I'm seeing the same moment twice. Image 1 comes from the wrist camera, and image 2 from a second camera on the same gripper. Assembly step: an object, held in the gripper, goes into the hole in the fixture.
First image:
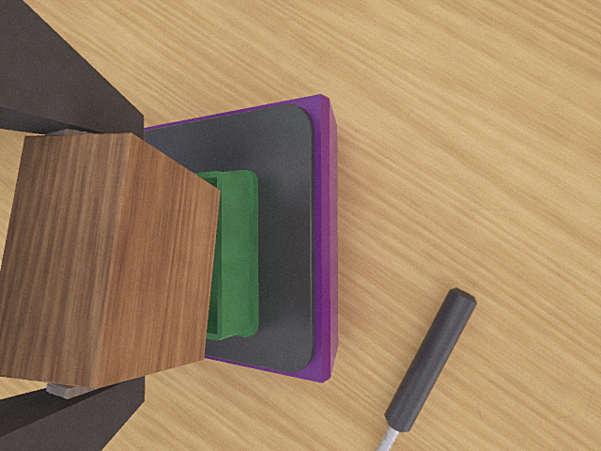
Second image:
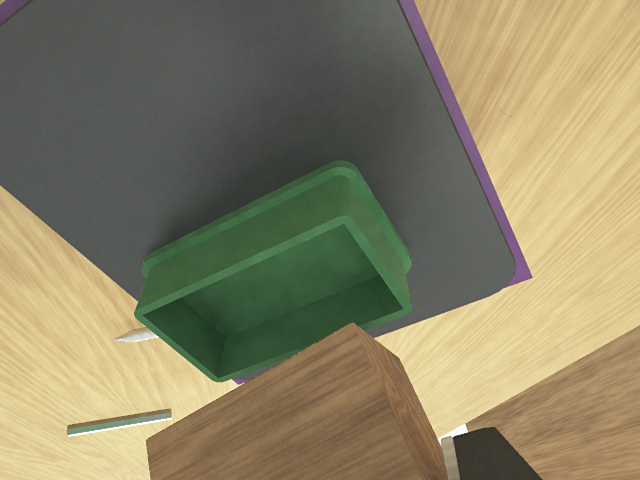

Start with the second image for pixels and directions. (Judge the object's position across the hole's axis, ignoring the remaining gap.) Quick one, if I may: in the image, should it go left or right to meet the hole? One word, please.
left

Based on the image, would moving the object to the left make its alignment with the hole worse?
No

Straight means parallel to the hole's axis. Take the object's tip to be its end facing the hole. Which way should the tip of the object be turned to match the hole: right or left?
Right

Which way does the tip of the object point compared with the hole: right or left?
Left

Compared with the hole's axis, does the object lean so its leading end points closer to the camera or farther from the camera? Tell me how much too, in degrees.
10 degrees closer

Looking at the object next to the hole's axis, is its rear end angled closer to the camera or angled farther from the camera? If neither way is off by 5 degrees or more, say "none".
farther

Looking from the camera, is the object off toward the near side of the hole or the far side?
Far side

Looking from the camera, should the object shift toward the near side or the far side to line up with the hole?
Near side
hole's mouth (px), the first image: (186, 254)
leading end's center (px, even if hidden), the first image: (172, 270)
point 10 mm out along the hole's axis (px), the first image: (163, 256)
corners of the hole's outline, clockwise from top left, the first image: (159, 182), (216, 177), (217, 334), (159, 324)
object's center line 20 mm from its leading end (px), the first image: (134, 264)
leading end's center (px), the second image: (278, 395)
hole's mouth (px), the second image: (272, 312)
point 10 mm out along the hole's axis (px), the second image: (269, 347)
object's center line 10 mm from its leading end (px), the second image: (291, 440)
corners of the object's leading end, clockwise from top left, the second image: (148, 437), (351, 322), (396, 356), (222, 450)
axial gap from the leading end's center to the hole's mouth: 14.8 mm
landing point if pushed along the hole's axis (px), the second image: (281, 341)
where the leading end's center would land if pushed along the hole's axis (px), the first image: (207, 266)

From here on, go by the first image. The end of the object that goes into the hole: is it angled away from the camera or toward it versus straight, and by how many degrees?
Away from the camera, 20°

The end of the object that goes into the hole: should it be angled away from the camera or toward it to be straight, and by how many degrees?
Toward the camera, 20°
